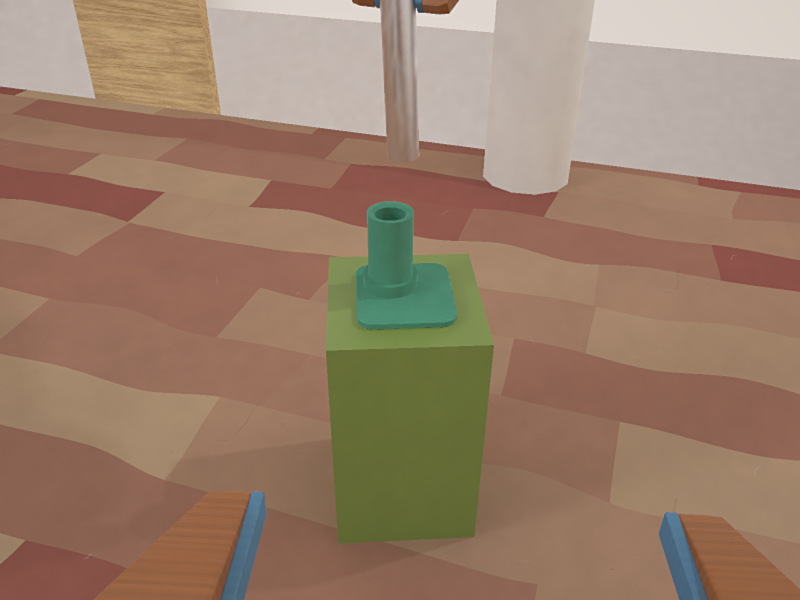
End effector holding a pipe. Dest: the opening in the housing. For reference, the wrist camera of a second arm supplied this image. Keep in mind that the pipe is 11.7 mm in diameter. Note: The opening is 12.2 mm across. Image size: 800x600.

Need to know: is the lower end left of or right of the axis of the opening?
right
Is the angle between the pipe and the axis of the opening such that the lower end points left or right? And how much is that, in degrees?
right, 2°
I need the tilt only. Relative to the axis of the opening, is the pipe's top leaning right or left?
left
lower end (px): (403, 155)
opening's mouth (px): (390, 211)
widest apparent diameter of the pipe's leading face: 32 px
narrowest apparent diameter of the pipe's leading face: 13 px
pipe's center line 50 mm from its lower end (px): (398, 12)
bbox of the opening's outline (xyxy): [374, 204, 406, 219]
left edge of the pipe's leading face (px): (387, 156)
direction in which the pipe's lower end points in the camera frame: [0.04, 0.82, 0.57]
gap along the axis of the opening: 23.7 mm
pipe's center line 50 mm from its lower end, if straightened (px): (404, 11)
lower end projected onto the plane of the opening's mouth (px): (402, 213)
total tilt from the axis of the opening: 3°
